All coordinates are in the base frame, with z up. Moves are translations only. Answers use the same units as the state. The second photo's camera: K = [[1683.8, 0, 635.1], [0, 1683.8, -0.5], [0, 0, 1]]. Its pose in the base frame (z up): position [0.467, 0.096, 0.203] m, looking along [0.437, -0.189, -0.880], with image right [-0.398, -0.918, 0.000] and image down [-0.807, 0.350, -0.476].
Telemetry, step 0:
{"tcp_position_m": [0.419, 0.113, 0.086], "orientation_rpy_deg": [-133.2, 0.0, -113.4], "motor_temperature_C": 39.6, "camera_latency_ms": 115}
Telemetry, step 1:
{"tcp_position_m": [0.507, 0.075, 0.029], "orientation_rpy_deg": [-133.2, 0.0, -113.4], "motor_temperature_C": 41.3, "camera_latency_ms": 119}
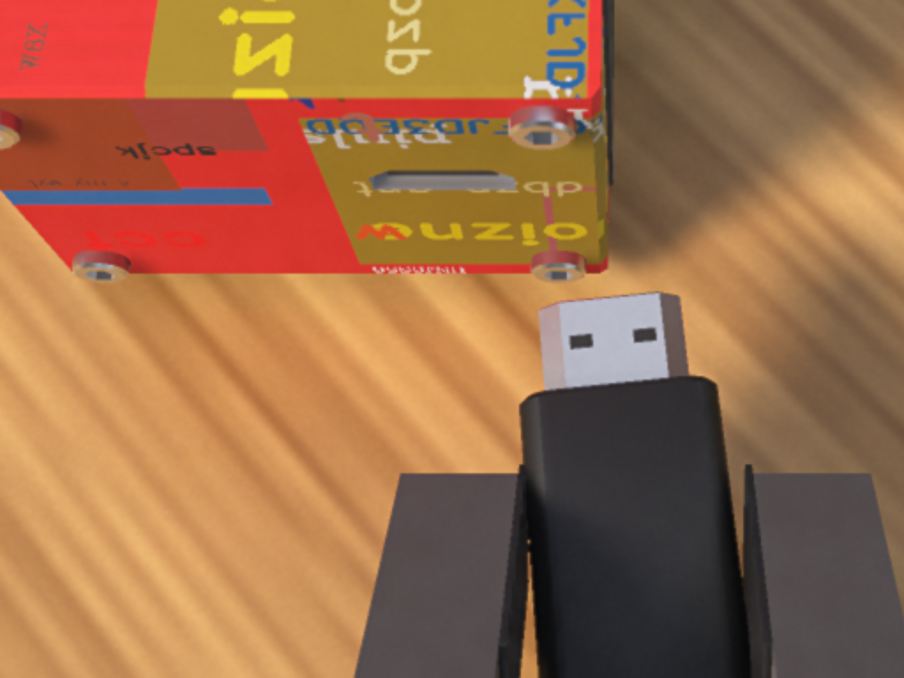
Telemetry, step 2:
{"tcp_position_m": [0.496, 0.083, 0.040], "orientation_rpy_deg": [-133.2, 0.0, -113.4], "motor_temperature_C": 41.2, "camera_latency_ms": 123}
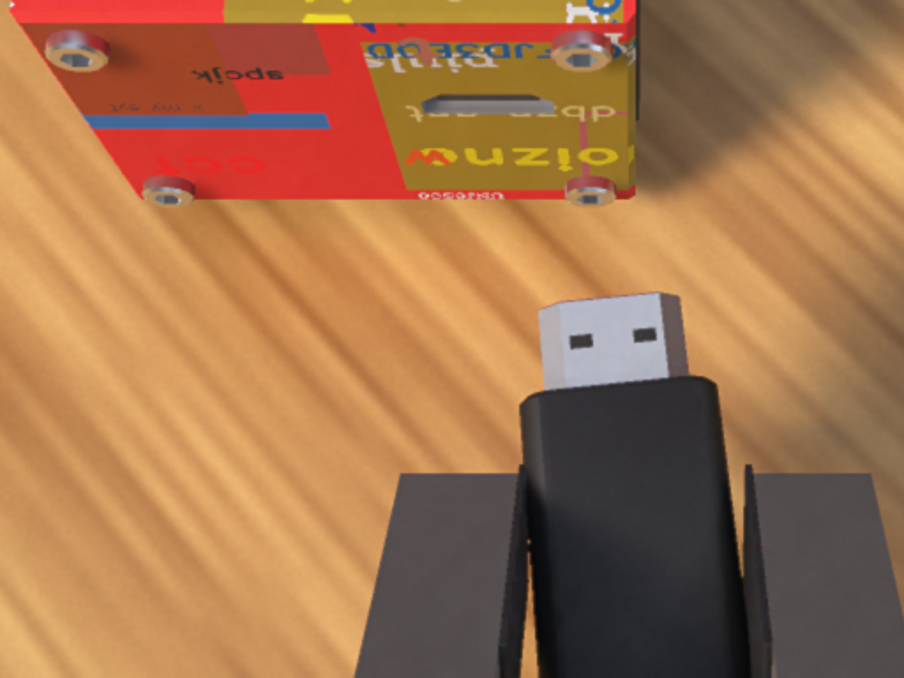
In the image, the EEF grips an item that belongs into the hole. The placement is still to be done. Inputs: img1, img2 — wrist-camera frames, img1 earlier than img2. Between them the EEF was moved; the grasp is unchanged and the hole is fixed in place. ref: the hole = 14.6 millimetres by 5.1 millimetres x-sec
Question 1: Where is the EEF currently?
[0.496, 0.083, 0.040]
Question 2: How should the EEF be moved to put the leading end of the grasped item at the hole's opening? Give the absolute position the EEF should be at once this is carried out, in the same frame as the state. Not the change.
[0.525, 0.085, 0.032]
